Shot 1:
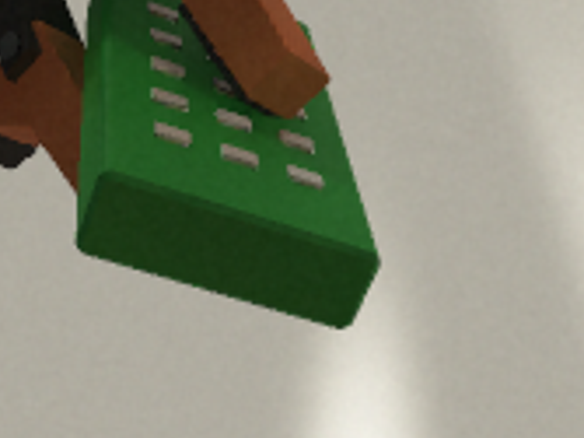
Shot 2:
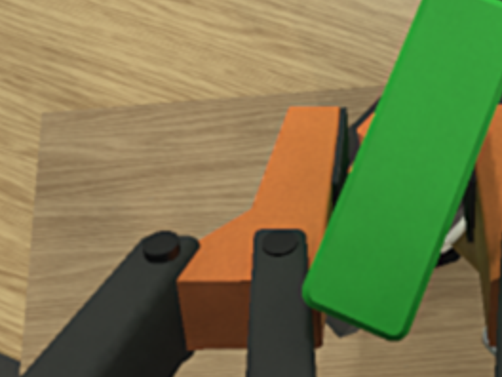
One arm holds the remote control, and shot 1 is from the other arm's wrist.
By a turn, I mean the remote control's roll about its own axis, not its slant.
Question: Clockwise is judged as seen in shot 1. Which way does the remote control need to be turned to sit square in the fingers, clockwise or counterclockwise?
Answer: Clockwise
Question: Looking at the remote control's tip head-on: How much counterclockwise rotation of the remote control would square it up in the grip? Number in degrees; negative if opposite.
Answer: -23
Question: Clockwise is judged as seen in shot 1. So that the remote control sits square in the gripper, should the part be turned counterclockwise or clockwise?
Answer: Clockwise
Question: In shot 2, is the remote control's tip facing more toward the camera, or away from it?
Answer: Away
